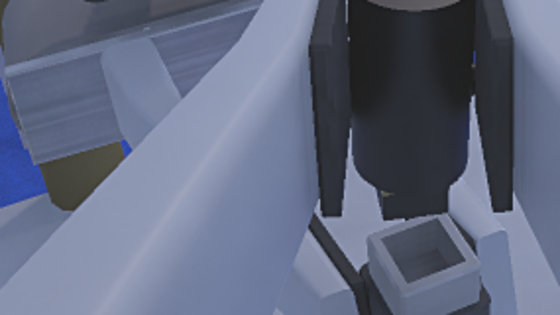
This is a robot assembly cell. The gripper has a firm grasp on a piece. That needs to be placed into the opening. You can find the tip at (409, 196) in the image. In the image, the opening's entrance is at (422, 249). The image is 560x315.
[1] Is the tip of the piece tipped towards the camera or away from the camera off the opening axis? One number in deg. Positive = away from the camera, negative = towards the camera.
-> -5

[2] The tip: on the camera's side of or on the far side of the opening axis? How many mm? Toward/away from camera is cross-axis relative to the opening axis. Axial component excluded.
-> 0.1 mm to the camera's side

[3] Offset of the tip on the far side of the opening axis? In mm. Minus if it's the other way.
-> -0.1

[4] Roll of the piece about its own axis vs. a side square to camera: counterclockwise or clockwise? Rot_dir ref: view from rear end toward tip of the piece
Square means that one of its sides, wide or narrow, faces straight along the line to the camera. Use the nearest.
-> Counterclockwise

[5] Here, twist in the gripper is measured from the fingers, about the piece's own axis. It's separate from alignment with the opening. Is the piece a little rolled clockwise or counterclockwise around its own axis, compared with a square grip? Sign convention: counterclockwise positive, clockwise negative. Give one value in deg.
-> 9

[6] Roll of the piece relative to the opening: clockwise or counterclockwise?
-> Clockwise

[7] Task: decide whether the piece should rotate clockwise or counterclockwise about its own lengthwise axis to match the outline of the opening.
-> Counterclockwise

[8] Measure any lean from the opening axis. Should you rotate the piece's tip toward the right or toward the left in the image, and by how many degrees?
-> Toward the right, 2°

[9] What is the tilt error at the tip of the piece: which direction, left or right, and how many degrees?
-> Left, 2°

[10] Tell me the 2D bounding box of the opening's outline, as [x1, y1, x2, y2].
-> [380, 217, 466, 283]

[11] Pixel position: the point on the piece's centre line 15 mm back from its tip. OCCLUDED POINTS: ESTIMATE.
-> (410, 98)

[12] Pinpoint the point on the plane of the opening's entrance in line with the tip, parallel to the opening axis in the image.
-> (411, 250)

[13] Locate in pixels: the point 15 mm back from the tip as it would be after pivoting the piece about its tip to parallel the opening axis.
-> (406, 106)
